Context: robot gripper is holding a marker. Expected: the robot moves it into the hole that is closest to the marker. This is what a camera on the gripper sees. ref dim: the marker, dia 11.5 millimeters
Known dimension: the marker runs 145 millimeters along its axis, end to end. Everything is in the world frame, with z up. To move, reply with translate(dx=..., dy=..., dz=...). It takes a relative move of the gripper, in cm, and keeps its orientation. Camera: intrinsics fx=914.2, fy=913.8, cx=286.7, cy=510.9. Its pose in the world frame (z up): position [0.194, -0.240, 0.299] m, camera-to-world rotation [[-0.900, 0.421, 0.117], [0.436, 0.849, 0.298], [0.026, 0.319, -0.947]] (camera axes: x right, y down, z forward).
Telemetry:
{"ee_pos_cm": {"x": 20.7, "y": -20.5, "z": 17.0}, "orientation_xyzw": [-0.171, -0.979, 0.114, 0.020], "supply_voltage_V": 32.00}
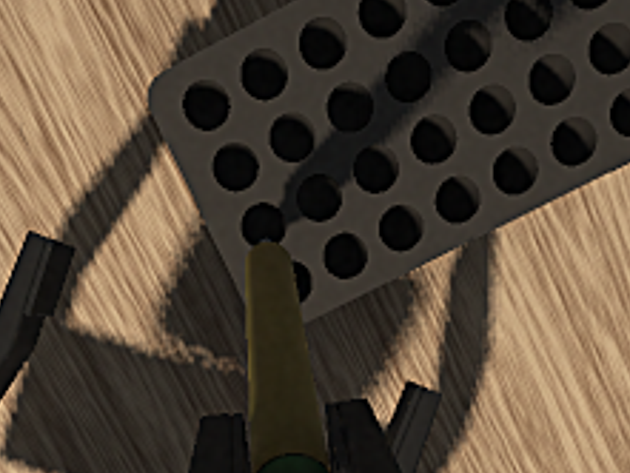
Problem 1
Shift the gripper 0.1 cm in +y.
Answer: translate(dx=0.0, dy=0.1, dz=0.0)

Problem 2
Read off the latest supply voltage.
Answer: 32.00 V
